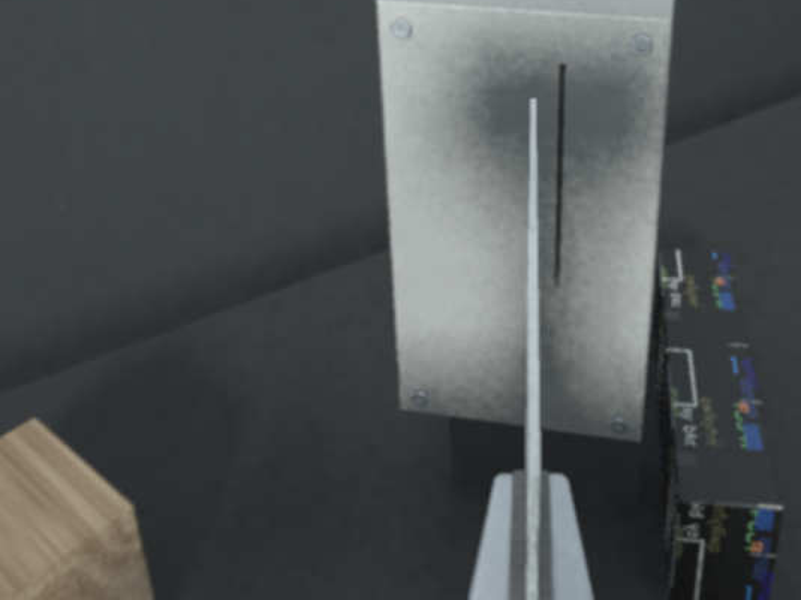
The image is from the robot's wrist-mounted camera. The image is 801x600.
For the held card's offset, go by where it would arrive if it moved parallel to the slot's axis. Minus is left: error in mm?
-2.4 mm

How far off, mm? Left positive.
2.4 mm

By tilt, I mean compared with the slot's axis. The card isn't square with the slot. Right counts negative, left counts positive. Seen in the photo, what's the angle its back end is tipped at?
-9°

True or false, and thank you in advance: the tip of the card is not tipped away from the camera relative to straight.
False

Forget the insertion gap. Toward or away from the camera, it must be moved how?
Away from the camera

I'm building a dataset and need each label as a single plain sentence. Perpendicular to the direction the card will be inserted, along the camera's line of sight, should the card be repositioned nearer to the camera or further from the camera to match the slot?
It should be repositioned further from the camera.

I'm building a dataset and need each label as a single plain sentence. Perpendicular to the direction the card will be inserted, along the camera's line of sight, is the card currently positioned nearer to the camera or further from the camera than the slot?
It is positioned nearer to the camera.
